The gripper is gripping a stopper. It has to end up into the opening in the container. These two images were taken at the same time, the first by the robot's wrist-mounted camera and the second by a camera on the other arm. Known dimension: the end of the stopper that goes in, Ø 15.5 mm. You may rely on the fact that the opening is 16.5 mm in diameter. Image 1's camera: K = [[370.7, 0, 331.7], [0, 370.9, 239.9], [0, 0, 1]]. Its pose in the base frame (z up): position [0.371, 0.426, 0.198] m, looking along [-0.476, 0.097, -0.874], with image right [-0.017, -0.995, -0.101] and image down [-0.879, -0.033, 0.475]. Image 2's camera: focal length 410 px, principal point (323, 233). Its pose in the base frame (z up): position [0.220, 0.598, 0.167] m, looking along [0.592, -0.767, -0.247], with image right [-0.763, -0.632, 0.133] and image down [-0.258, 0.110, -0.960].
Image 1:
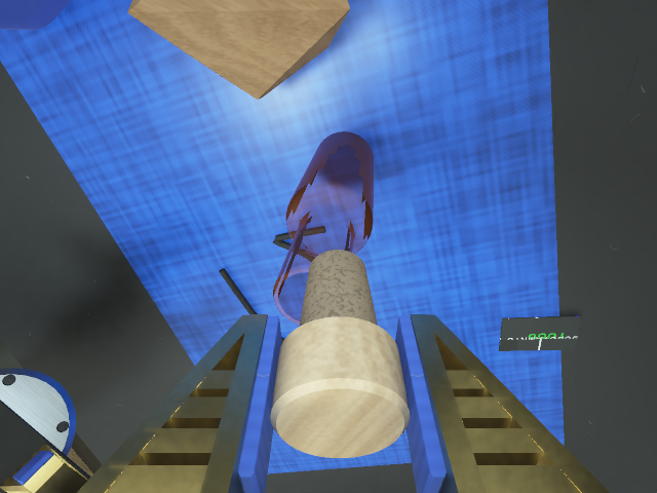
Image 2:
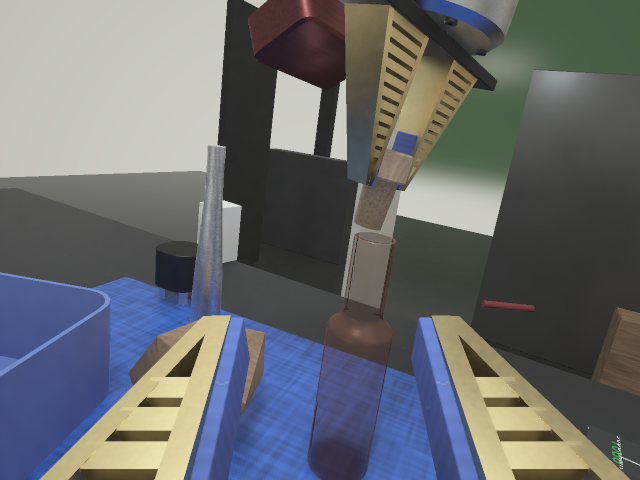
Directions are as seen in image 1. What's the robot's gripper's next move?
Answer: Swing the stopper's back end 7 degrees left and 5 degrees to the near side, pivoting on its tip. Move the stopper 5 mm left and 11 mm to the far side. Then slide it straight in.
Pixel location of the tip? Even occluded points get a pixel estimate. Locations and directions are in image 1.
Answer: (337, 272)
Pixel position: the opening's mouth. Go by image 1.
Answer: (309, 299)
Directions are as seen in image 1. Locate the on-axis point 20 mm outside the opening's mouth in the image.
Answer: (294, 357)
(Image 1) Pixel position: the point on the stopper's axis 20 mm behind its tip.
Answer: (338, 339)
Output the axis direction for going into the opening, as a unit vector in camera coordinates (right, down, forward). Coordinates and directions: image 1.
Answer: [0.10, -0.48, 0.87]
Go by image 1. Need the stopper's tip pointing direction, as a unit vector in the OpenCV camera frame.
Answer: [0.00, -0.57, 0.82]
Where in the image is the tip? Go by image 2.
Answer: (367, 225)
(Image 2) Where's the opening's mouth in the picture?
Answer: (375, 237)
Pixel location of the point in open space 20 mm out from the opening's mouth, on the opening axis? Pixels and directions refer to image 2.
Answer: (382, 194)
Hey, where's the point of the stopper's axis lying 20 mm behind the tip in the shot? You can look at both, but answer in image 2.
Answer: (379, 185)
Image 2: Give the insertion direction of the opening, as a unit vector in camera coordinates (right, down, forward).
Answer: [-0.13, 0.96, 0.25]
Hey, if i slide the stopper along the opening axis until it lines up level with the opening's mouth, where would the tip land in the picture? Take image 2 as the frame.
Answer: (366, 230)
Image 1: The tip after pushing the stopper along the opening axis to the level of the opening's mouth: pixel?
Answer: (338, 267)
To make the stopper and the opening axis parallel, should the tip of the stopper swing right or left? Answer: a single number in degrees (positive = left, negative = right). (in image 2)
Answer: -8
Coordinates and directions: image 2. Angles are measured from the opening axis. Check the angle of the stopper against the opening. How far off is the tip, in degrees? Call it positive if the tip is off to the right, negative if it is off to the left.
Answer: -8°
